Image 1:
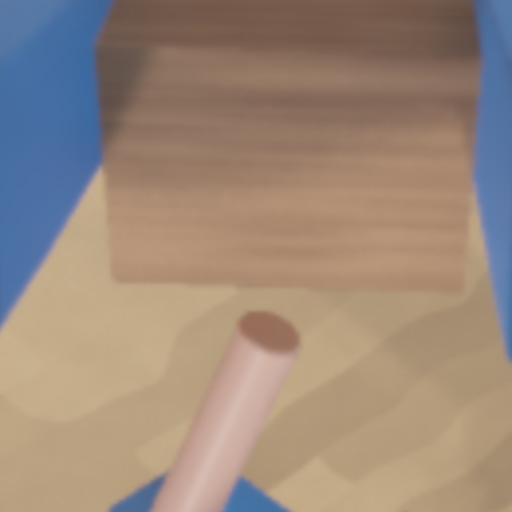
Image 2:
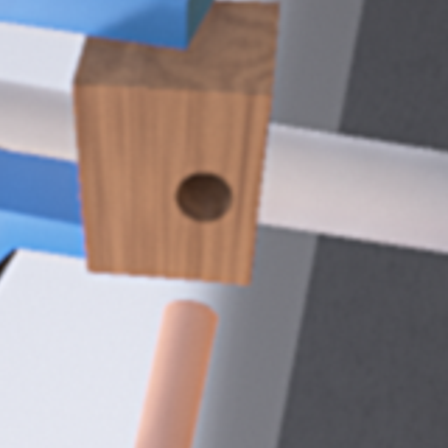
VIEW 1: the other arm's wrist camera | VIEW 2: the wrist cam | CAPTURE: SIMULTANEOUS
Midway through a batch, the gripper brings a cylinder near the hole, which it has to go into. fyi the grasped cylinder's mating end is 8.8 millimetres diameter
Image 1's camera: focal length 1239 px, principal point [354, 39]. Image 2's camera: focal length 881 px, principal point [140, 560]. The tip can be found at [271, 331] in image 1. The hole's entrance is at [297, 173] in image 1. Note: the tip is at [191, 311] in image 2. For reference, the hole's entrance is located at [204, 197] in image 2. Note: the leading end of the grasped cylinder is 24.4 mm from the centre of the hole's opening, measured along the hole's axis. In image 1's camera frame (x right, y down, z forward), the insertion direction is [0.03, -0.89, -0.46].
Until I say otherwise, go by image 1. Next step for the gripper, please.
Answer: Swing the cylinder's back end 22° right and 4° away from the camera, pivoting on its tip. Move the cylinder 3 mm right. Then slide it straight in.
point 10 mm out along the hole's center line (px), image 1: [296, 242]
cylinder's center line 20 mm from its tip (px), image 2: [166, 430]
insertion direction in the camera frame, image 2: [0.13, -0.84, 0.52]
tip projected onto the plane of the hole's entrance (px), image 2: [205, 213]
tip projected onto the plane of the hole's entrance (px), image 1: [270, 171]
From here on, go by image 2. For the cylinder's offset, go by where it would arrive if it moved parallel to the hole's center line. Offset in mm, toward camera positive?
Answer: -3 mm
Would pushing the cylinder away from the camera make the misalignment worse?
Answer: Yes
